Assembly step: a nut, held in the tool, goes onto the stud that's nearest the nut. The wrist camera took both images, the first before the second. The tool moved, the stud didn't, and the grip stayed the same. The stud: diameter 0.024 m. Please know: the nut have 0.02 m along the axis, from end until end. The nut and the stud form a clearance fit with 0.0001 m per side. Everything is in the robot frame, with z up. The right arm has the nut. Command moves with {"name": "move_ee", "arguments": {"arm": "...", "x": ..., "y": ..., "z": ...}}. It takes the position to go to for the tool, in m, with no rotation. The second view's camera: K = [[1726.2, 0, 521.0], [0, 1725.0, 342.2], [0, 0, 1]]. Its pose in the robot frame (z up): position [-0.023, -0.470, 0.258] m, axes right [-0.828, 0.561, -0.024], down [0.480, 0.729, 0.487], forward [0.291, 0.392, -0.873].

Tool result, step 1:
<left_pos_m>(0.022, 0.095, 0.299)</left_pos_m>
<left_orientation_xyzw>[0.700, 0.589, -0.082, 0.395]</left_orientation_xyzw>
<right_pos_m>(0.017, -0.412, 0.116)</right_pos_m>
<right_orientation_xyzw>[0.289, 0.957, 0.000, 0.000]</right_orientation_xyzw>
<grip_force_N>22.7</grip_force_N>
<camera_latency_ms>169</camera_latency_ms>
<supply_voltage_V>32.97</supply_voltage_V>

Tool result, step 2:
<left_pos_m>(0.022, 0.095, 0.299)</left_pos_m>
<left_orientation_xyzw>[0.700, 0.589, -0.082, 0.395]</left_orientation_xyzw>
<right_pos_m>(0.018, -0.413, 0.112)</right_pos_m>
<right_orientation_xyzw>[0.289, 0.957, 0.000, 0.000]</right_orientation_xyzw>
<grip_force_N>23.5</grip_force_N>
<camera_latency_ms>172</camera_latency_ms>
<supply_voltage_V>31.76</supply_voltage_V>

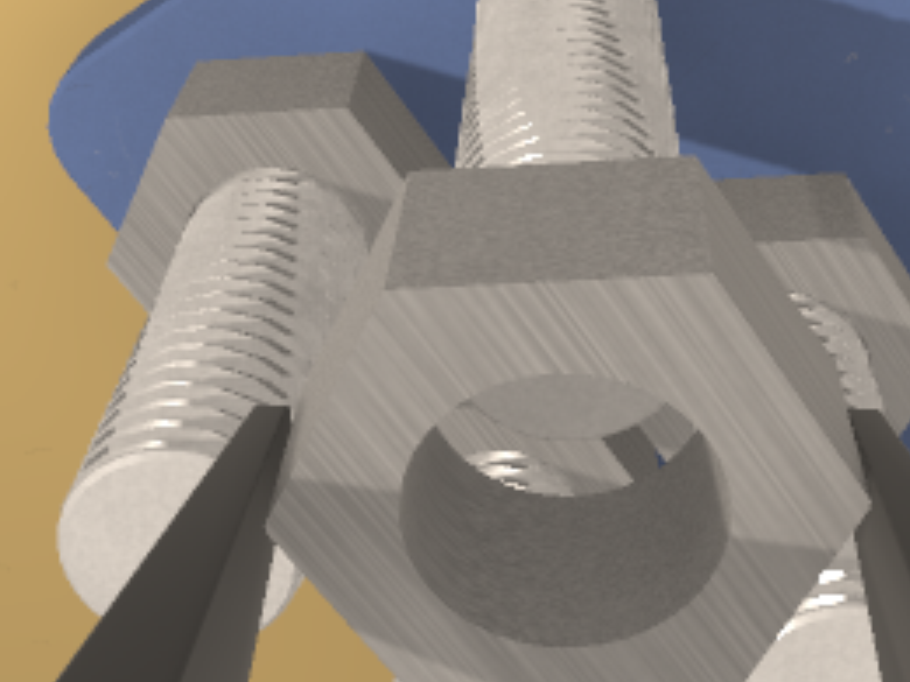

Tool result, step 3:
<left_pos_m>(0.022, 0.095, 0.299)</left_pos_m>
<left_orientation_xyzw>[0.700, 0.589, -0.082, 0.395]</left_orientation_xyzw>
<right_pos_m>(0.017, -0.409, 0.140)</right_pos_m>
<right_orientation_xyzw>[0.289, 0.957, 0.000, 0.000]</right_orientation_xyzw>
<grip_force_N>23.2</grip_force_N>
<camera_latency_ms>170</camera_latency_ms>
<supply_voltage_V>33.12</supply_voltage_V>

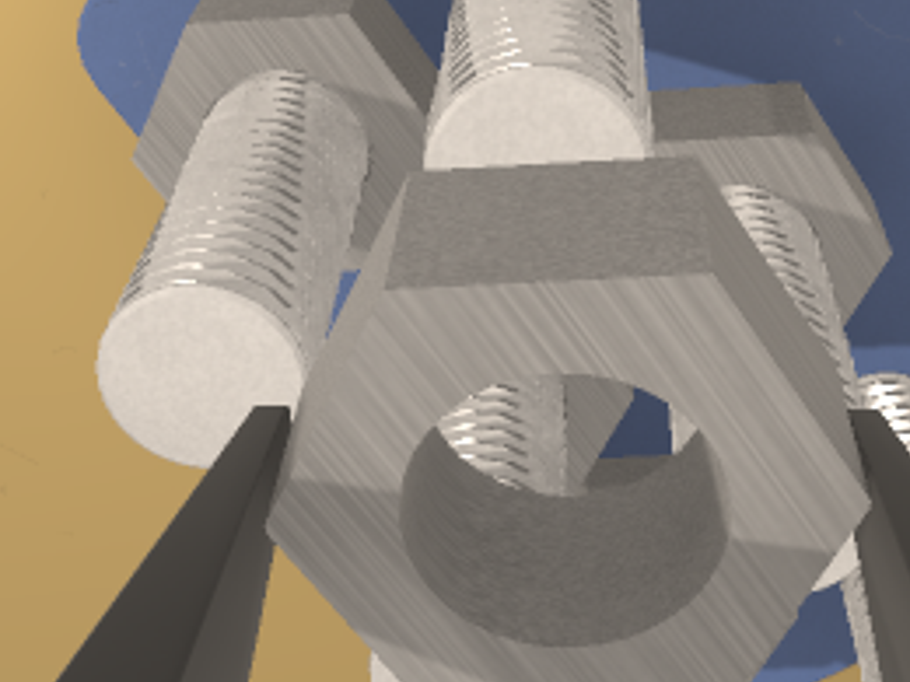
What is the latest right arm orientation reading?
[0.289, 0.957, 0.000, 0.000]

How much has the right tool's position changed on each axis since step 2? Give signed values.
(-0.001, 0.004, 0.028)
